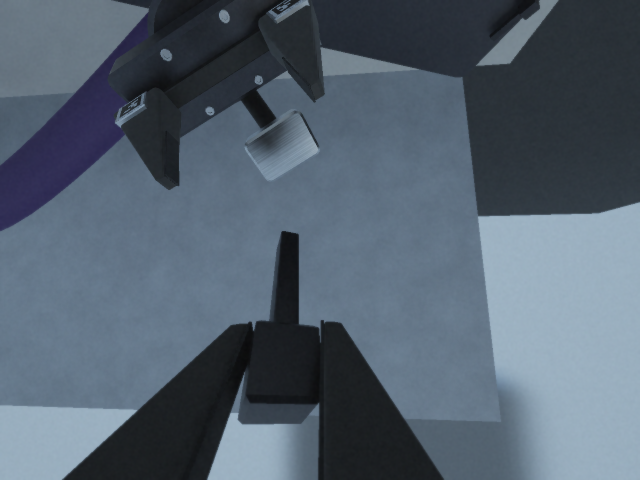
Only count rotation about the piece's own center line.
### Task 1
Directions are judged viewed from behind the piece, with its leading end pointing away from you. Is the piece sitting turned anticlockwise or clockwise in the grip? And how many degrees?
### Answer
19.5 deg clockwise
